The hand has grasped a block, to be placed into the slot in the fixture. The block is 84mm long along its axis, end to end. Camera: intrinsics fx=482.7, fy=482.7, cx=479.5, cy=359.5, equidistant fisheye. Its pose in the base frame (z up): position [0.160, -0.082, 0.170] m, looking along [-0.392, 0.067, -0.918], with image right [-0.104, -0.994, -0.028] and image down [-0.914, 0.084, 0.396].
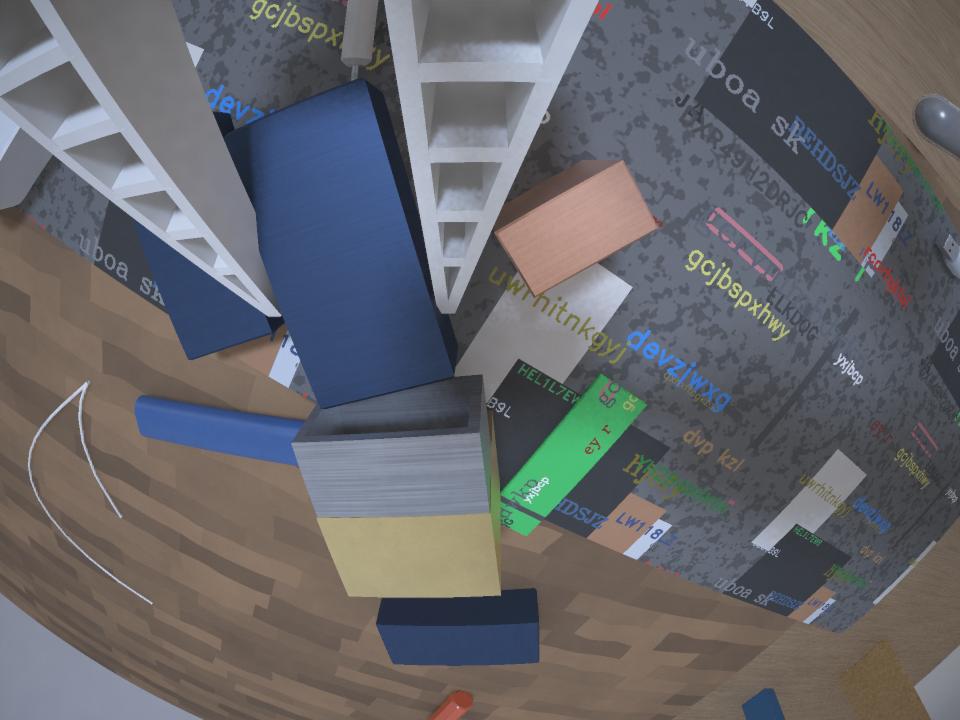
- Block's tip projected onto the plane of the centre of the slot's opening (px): (396, 399)
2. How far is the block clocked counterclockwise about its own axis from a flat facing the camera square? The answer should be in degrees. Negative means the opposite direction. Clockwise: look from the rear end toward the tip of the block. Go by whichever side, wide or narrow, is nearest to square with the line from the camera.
-18
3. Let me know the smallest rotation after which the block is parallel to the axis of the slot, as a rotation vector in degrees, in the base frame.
[0, -1, -9]
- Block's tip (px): (392, 379)
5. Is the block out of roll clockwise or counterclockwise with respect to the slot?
Counterclockwise
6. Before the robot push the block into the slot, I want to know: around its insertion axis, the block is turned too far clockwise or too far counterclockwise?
Too far counterclockwise
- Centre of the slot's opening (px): (392, 406)
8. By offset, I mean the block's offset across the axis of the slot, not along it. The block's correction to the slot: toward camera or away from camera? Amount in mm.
Toward camera, 4.7 mm.
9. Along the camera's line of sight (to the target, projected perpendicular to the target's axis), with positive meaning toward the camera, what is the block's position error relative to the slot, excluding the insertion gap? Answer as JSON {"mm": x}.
{"mm": -4.7}
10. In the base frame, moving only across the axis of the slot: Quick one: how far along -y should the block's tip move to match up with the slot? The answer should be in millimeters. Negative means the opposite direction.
-0.3
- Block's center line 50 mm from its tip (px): (338, 221)
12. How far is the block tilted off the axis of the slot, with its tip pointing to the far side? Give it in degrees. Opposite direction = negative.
-4
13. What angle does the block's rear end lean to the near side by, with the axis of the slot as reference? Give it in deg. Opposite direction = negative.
-4
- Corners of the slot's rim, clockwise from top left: (334, 390), (472, 379), (467, 427), (304, 436)
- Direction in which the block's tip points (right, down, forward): [0.26, 0.90, 0.36]
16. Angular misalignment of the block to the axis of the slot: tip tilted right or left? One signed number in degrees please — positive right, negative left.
8
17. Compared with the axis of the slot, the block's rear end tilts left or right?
Left
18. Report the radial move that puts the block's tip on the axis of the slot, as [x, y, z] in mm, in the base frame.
[0.0, 0.3, 4.9]
